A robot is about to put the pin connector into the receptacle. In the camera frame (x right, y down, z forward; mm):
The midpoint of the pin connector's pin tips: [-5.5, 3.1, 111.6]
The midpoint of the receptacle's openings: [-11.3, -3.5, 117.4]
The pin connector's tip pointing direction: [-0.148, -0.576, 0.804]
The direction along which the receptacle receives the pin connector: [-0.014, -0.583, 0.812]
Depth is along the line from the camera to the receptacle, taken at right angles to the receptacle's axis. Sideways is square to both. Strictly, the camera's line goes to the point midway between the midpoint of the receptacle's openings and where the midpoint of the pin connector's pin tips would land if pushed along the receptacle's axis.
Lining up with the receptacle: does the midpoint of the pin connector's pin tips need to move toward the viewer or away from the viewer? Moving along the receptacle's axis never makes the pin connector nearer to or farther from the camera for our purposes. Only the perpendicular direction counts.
Toward
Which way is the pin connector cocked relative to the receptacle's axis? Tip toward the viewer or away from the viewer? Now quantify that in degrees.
1° away
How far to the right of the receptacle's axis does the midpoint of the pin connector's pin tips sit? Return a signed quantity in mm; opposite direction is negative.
6
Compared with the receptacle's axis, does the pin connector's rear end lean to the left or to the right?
Right
